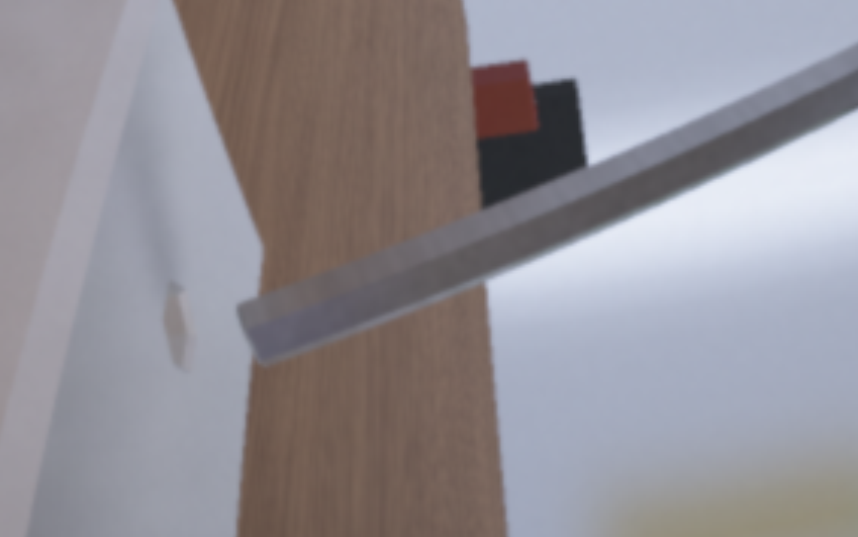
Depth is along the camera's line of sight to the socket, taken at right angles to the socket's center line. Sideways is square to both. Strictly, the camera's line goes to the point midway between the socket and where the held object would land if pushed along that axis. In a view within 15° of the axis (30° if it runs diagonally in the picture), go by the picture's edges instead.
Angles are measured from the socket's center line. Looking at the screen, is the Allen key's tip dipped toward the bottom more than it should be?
Yes
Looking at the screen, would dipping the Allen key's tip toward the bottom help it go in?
No
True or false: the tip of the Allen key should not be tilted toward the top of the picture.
False
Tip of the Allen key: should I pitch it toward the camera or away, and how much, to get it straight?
Away, 11°
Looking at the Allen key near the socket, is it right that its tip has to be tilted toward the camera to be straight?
No
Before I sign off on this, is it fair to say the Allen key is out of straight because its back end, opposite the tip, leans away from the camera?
Yes
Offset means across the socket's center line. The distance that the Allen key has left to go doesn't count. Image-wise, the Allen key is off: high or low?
Low
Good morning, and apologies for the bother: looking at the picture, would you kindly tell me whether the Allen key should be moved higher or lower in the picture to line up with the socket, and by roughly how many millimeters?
Higher, by 1 mm
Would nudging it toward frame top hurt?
No
